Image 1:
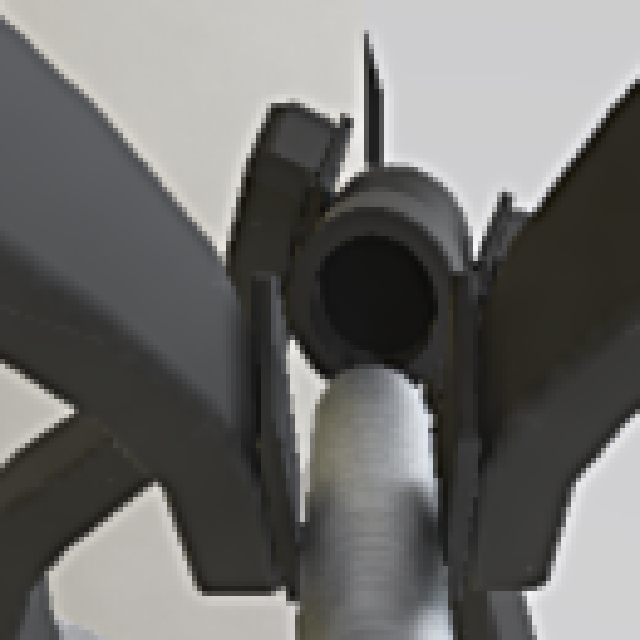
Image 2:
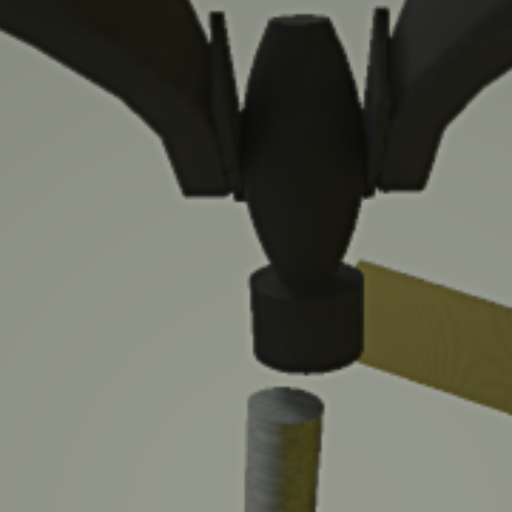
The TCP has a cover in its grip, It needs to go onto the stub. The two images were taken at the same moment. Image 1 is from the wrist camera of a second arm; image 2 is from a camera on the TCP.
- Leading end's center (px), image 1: (373, 307)
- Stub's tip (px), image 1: (370, 428)
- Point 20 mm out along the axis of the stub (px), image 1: (369, 363)
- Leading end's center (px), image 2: (308, 351)
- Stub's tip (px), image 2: (285, 404)
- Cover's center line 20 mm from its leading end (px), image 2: (303, 181)
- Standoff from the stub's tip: 3.4 mm
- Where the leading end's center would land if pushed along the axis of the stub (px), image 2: (306, 377)
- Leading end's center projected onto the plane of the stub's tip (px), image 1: (373, 317)
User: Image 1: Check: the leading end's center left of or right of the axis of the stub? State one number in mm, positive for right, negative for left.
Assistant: 0.4
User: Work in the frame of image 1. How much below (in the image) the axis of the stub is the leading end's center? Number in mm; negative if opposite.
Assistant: -7.8
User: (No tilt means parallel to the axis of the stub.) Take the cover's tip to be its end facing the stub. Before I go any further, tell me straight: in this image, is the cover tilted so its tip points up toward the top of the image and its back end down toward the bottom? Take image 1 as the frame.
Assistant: Yes
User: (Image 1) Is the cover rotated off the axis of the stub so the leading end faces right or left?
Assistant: Left
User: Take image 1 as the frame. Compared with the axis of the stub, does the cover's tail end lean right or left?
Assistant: Right
